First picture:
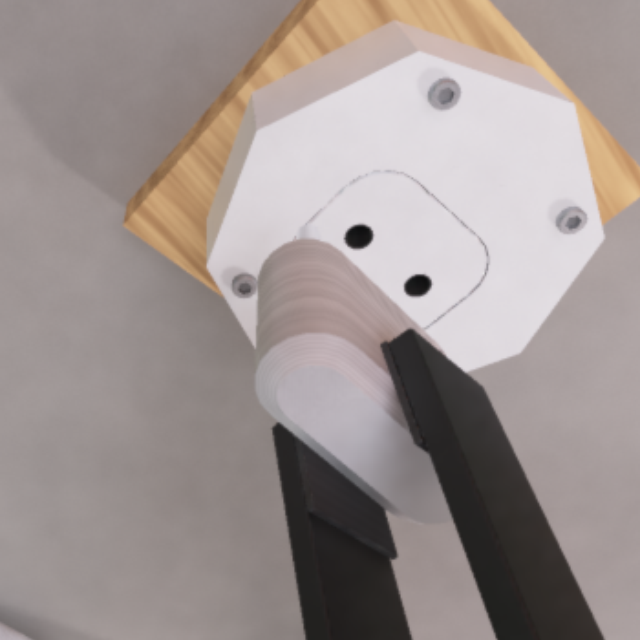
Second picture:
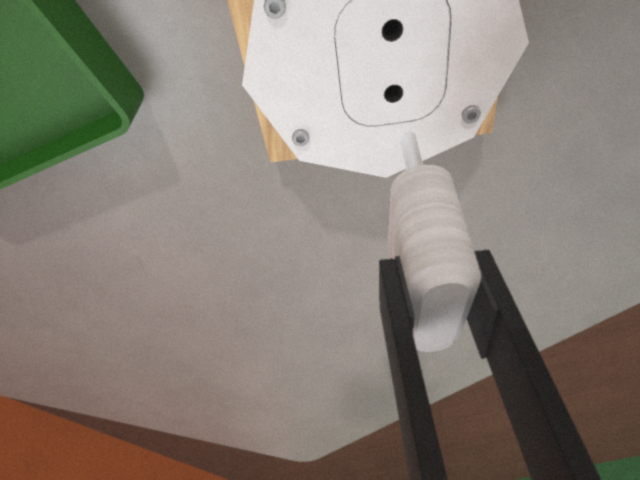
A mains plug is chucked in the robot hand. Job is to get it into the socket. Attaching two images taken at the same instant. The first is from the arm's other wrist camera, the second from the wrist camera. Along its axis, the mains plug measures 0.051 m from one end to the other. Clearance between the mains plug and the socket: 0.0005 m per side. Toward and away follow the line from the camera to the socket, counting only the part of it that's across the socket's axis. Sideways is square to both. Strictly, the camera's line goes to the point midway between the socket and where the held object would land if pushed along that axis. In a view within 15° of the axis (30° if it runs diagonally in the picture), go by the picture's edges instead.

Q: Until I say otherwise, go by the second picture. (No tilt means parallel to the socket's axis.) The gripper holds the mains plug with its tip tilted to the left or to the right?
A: The tip is tilted to the right.

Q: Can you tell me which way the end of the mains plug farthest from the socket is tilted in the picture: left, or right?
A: Left

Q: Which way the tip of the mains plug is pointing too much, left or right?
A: It points too much to the right.

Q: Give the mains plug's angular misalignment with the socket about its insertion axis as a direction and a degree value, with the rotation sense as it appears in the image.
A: clockwise 2.6 deg

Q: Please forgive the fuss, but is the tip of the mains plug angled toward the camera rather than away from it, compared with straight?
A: Yes

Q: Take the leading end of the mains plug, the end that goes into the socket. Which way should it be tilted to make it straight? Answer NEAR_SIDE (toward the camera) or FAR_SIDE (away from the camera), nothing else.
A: FAR_SIDE

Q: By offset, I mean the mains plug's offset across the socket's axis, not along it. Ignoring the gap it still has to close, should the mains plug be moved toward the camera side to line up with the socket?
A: Yes

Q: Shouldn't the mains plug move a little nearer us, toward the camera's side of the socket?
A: Yes
